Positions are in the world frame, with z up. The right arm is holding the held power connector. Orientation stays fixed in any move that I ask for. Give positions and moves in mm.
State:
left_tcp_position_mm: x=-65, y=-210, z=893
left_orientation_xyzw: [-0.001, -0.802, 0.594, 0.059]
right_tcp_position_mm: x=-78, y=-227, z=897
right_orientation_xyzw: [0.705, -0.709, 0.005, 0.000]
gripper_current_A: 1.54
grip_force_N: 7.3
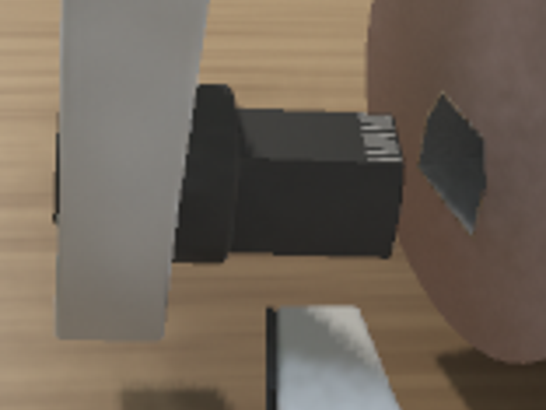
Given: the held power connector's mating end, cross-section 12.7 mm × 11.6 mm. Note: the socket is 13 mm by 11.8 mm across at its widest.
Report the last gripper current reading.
1.54 A
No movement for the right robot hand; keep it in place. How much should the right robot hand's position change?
x=0, y=0, z=0
